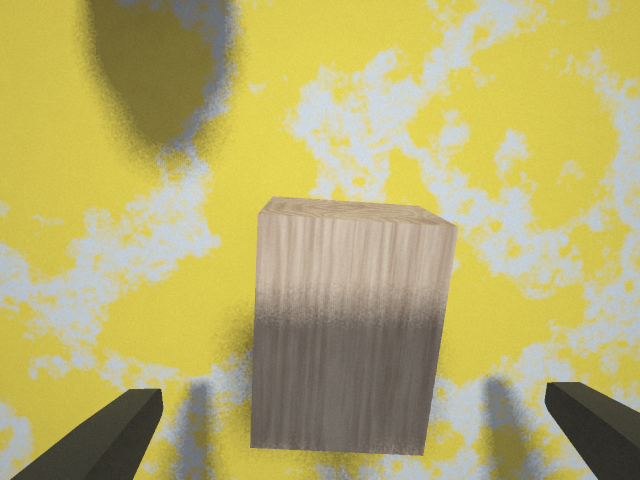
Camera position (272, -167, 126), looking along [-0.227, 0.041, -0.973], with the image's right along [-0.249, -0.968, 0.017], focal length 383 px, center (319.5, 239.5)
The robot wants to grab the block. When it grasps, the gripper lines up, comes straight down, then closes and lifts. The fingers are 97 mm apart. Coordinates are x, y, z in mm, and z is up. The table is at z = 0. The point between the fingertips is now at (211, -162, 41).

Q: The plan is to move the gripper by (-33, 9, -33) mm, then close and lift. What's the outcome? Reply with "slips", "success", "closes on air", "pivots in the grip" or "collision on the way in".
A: closes on air
